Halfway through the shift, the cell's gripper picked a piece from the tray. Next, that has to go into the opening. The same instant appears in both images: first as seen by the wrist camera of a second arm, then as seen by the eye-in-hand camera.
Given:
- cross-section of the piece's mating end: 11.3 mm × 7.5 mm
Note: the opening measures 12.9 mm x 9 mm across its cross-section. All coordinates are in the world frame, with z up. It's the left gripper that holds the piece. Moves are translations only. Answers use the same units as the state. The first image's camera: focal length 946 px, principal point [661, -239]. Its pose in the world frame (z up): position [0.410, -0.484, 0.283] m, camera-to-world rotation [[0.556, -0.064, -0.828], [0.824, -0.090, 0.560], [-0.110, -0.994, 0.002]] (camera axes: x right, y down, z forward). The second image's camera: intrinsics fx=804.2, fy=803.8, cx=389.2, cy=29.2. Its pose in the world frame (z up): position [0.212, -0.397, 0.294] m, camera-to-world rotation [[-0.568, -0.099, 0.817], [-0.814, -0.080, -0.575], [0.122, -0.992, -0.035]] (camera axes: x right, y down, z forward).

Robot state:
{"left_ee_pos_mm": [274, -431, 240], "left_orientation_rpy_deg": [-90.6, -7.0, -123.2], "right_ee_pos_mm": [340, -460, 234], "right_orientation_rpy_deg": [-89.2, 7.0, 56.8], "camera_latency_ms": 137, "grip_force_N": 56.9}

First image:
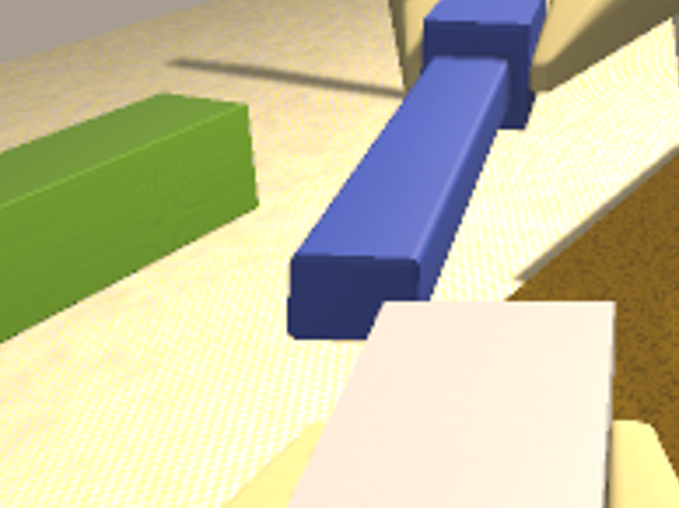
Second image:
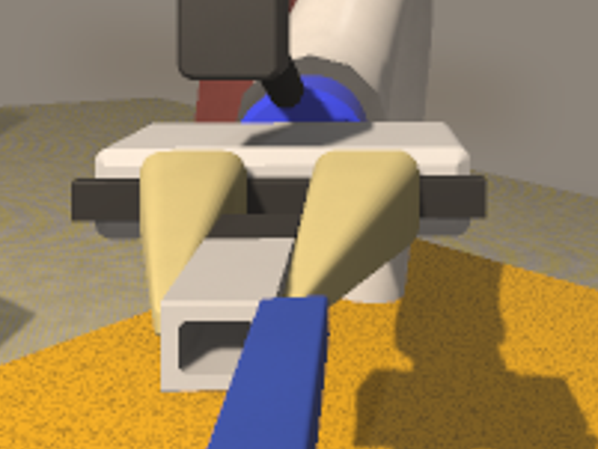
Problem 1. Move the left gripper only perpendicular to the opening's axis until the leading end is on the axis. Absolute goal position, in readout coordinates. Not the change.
[281, -421, 233]
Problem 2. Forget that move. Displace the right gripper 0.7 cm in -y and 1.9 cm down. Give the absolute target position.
[340, -467, 215]
